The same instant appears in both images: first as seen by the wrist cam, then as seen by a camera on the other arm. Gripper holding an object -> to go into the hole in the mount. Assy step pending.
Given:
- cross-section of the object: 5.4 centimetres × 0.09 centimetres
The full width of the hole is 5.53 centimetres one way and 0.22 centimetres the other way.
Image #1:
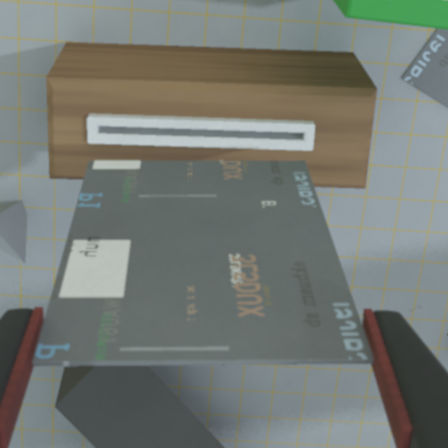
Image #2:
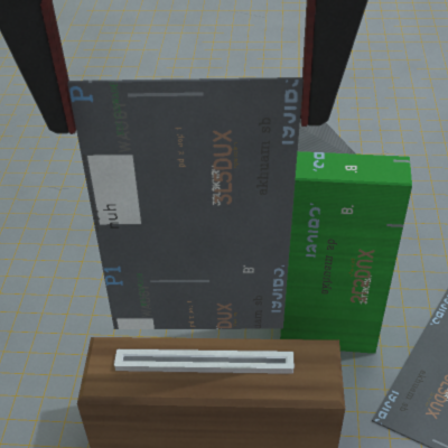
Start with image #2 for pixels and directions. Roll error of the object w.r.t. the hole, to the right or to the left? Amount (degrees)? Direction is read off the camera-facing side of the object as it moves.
1.9 degrees right
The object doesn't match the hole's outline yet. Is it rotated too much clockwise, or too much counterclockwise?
It's rotated too much counterclockwise.
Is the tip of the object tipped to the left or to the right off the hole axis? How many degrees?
0.7 degrees left
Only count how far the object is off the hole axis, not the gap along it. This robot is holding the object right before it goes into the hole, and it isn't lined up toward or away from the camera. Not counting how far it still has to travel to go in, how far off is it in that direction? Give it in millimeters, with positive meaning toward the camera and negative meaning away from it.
+1 mm
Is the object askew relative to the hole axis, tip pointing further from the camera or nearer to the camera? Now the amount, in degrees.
0.0 degrees
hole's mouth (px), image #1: (201, 133)
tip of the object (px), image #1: (197, 162)
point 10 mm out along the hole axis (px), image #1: (201, 147)
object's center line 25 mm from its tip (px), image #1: (198, 203)
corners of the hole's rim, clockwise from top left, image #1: (98, 126), (303, 133), (303, 141), (98, 134)
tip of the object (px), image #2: (198, 328)
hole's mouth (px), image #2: (203, 358)
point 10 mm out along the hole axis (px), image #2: (202, 339)
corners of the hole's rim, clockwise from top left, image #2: (124, 355), (285, 357), (285, 362), (123, 360)
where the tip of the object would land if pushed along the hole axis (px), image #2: (200, 361)
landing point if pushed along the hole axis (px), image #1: (197, 138)
